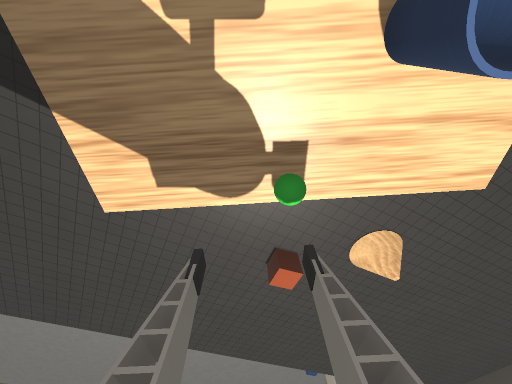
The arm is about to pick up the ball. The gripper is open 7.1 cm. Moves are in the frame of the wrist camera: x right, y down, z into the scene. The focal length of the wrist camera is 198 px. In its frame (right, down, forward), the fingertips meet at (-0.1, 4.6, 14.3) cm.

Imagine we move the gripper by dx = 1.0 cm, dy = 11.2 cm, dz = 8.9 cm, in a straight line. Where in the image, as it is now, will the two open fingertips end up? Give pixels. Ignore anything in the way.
(233, 327) and (293, 325)

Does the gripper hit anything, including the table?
No.
